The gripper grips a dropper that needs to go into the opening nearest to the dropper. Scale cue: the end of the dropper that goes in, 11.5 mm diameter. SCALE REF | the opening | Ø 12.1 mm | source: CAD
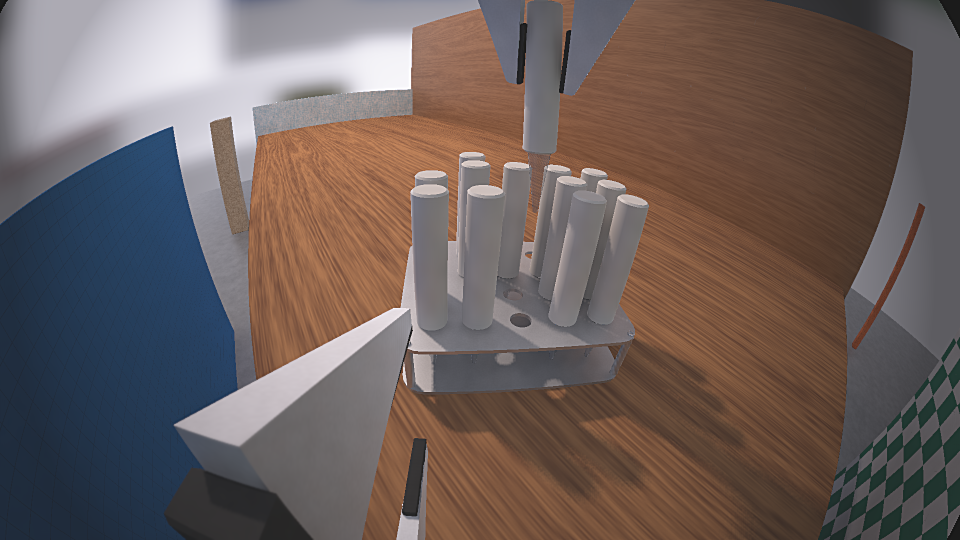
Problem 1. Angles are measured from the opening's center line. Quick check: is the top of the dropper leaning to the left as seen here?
Yes.
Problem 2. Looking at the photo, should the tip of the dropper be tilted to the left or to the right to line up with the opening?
To the left.
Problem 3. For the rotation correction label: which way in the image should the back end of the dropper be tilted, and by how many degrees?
Right, 3°
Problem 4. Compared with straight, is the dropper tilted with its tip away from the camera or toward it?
It's tilted with its tip away from the camera.
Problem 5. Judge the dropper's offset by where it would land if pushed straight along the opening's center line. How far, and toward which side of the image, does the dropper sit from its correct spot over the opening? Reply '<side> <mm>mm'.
right 5.6mm
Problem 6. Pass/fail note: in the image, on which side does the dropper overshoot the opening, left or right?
Right
